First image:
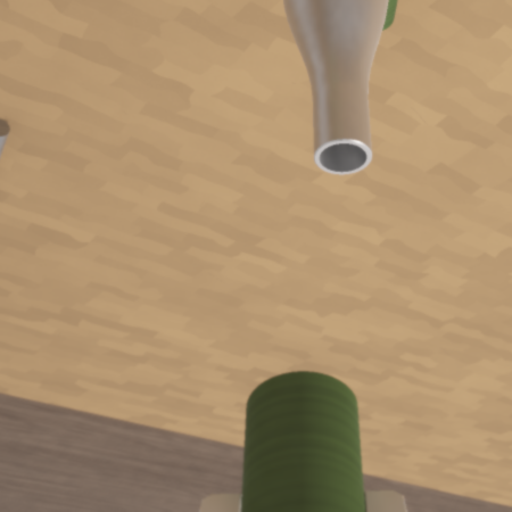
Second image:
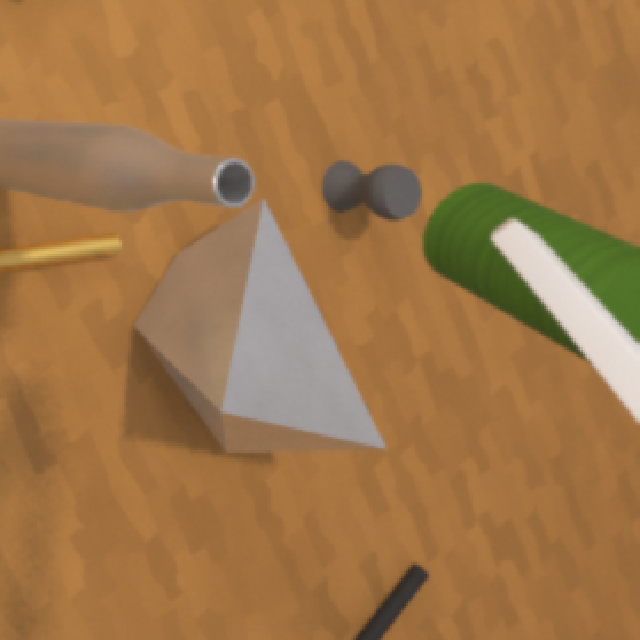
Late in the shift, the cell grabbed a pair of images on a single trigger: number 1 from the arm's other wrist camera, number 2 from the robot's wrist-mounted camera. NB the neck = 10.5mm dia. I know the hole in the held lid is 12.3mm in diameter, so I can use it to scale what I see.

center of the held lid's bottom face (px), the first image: [302, 407]
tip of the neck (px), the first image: [343, 158]
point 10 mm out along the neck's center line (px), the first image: [345, 204]
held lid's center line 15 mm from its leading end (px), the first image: [303, 495]
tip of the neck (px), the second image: [234, 183]
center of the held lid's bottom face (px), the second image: [467, 230]
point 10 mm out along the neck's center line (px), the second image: [269, 187]
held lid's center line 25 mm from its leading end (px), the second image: [613, 304]
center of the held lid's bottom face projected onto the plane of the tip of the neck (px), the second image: [261, 199]
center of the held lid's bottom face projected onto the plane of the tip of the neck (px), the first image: [299, 158]

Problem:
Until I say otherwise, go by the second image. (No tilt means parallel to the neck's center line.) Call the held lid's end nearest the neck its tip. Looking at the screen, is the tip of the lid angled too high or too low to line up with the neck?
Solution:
Too high

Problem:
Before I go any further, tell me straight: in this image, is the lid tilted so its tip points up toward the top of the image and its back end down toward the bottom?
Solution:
Yes

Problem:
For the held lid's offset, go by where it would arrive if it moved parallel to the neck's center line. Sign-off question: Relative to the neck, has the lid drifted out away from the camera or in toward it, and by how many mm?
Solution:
Out away from the camera, 7 mm

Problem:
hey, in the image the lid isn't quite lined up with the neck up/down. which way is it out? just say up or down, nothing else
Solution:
down

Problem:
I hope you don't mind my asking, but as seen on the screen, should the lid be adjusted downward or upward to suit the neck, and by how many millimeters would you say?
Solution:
Upward, 3 mm

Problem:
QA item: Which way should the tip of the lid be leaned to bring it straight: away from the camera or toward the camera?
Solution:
The tip should be leaned 6° toward the camera.

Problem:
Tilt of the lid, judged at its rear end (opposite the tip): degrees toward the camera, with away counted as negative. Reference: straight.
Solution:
6°

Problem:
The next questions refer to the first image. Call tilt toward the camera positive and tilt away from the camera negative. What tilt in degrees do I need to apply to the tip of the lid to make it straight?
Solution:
+17°

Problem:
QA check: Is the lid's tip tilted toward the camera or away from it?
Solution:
The tip is tilted 17° away from the camera.
